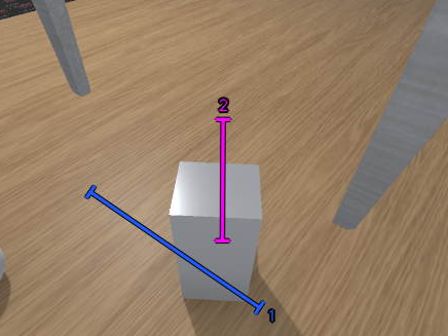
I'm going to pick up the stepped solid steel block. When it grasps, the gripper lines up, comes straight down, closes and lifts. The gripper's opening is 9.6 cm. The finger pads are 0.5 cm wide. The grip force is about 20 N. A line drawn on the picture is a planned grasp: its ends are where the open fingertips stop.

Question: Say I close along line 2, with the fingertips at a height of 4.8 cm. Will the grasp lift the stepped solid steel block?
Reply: No
